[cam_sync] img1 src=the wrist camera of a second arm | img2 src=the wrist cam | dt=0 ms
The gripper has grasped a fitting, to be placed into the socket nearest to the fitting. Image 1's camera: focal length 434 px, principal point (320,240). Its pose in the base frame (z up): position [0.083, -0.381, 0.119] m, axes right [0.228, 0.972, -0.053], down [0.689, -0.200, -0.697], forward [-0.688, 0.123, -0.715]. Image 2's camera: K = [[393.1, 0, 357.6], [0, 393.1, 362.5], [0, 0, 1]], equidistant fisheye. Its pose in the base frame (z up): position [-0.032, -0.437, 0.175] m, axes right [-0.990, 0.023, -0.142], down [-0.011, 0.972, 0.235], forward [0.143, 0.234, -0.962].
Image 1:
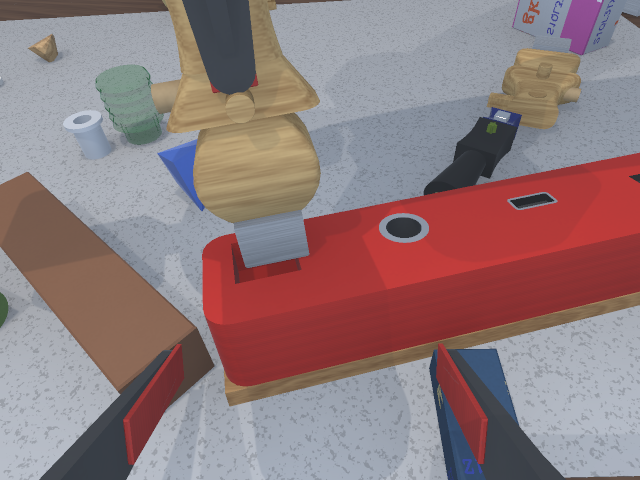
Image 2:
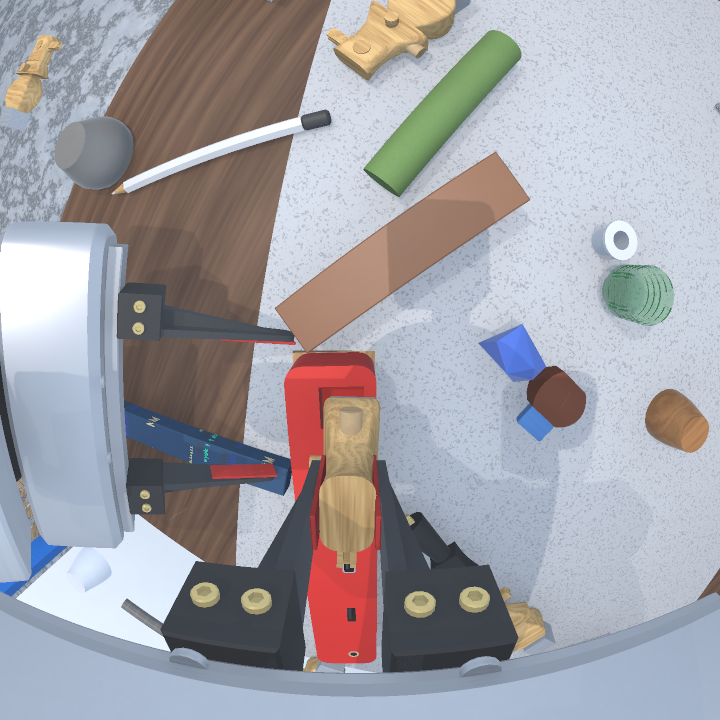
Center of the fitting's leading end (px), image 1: (275,243)
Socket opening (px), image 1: (264,256)
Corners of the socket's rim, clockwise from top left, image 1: (231,243), (290,231), (301,269), (235,284)
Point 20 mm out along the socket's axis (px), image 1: (252,196)
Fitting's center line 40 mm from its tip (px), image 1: (244,112)
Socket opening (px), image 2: (341,408)
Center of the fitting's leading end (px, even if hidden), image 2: (352,417)
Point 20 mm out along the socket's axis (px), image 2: (339,427)
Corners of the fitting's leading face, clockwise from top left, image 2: (331,396), (374,397), (372,436), (331,435)
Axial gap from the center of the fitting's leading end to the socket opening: 0.5 mm
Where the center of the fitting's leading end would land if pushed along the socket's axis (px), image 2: (352,416)
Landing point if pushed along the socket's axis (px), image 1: (275,244)
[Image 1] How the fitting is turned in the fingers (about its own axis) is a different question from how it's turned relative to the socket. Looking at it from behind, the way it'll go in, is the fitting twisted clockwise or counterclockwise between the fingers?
clockwise
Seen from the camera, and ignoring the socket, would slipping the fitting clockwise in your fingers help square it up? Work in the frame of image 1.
No
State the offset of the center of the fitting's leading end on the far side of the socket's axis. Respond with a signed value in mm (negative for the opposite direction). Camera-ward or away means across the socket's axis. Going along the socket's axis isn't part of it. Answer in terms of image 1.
+4.3
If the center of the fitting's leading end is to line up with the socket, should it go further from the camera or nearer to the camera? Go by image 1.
Nearer
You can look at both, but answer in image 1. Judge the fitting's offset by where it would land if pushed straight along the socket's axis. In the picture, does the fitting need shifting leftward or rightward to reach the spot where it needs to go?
It needs shifting leftward.
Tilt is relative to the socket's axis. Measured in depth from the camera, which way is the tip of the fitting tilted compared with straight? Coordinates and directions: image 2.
Away from the camera
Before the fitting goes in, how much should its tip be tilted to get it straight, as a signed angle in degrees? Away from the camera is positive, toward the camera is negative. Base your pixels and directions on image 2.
-2°
